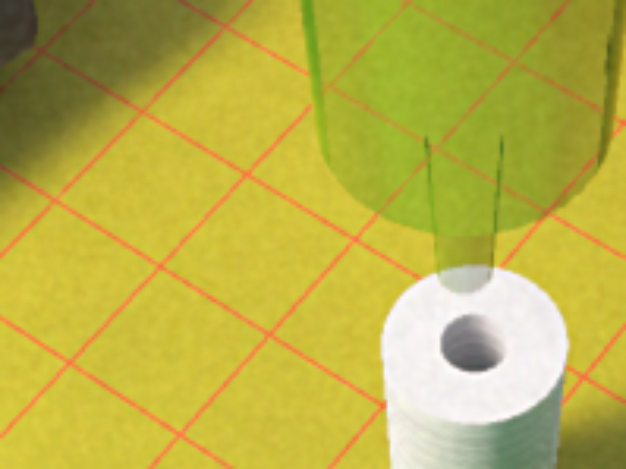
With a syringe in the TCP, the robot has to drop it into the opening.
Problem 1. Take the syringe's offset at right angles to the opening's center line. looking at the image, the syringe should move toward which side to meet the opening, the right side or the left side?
the right side
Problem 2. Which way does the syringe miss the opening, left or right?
left
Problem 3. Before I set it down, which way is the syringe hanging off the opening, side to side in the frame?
Left
